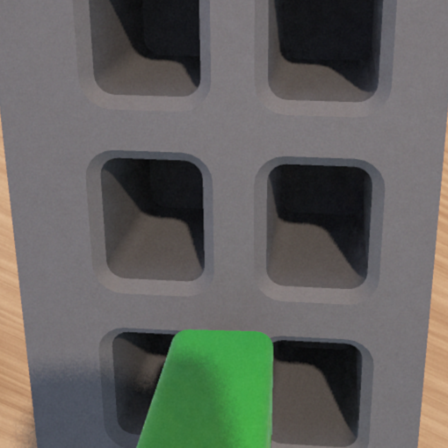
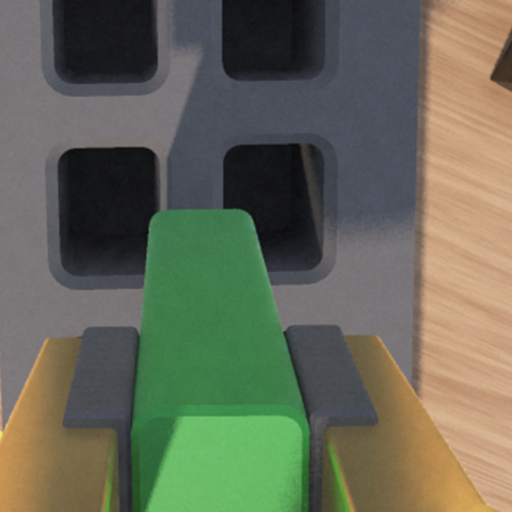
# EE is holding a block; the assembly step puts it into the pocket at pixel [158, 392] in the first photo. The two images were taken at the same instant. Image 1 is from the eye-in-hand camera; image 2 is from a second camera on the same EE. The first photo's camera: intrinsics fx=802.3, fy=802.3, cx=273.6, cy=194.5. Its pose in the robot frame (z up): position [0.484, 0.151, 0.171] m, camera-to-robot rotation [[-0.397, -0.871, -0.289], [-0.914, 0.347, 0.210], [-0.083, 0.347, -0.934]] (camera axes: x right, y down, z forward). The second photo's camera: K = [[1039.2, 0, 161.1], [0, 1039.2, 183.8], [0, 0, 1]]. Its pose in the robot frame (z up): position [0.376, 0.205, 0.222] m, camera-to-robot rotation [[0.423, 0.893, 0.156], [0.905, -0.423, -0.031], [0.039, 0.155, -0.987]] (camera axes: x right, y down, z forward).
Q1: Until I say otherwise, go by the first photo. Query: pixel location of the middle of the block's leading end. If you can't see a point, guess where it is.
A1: (222, 387)
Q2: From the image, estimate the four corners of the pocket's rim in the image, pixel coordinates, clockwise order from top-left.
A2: (108, 336), (204, 341), (206, 445), (115, 439)
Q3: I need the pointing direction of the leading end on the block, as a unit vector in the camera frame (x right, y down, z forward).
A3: [0.03, -0.28, 0.96]
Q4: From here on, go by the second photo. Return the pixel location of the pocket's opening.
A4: (275, 210)
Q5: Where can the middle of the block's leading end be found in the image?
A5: (201, 272)
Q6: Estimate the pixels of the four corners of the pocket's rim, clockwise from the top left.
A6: (223, 146), (326, 144), (325, 273), (224, 275)
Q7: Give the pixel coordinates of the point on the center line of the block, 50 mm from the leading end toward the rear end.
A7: (211, 403)
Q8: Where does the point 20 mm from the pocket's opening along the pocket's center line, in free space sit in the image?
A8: (293, 233)
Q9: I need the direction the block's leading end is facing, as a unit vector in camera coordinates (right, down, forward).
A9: [0.01, -0.23, 0.97]
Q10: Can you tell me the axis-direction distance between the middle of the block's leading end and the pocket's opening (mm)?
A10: 9.7 mm
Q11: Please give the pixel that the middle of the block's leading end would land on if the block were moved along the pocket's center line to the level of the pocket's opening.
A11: (197, 259)
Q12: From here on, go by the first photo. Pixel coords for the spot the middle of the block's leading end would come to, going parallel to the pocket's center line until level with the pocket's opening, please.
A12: (230, 357)
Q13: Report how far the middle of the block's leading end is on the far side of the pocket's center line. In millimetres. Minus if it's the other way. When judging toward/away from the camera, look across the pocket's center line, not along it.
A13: -12.0
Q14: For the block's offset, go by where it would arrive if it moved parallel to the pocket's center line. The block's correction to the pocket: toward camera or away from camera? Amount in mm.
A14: Away from camera, 12.0 mm.
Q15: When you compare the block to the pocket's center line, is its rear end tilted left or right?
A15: right
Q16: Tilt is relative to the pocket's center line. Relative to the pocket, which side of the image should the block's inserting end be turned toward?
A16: Right
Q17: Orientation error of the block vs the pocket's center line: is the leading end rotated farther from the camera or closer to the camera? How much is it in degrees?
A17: farther, 5.1°
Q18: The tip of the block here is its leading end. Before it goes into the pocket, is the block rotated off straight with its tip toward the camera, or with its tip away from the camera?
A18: It's rotated with its tip away from the camera.
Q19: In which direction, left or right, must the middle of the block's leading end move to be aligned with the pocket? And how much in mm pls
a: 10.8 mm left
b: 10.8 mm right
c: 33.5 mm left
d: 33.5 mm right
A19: a
